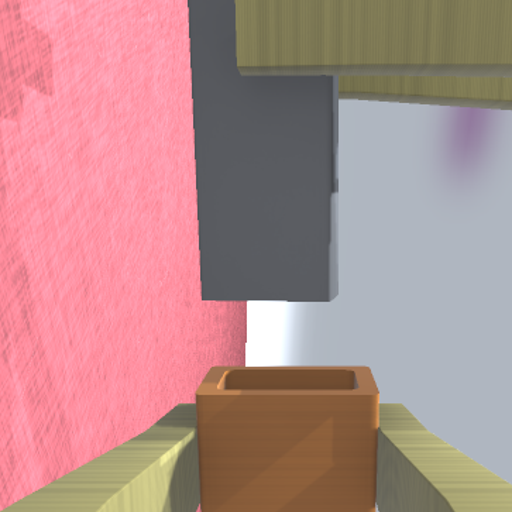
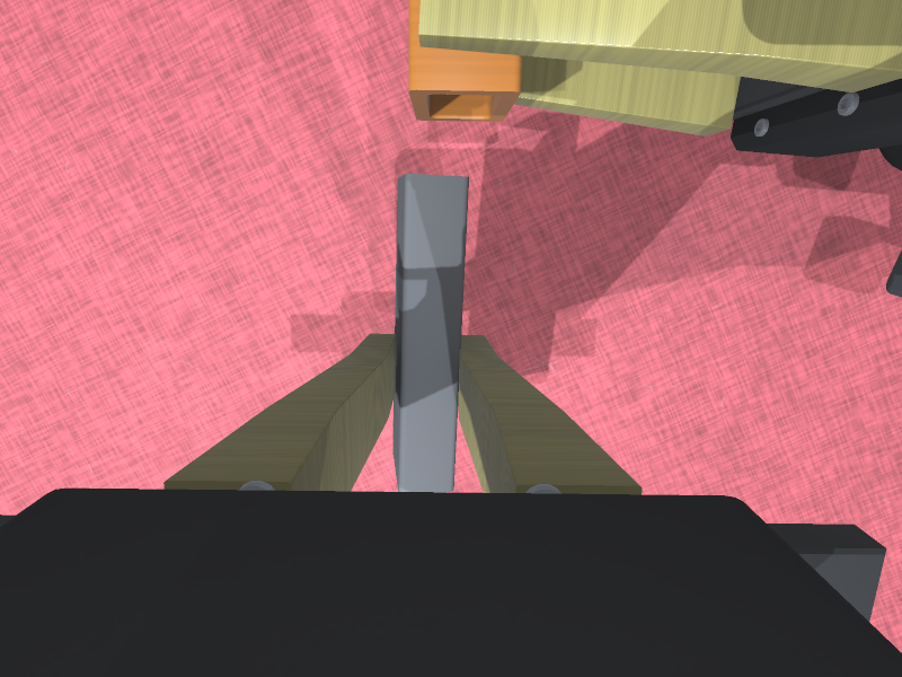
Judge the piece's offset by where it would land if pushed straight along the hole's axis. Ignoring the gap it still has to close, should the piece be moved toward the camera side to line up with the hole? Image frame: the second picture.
Yes

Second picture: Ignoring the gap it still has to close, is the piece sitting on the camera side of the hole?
No

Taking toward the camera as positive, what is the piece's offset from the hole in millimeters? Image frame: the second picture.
-4 mm

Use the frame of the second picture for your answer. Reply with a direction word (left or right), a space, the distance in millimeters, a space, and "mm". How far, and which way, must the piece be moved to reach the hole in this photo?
right 8 mm

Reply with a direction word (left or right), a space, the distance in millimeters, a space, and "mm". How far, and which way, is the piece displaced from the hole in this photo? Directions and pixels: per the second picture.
left 8 mm

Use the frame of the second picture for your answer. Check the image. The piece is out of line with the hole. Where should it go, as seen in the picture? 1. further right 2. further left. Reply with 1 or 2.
1
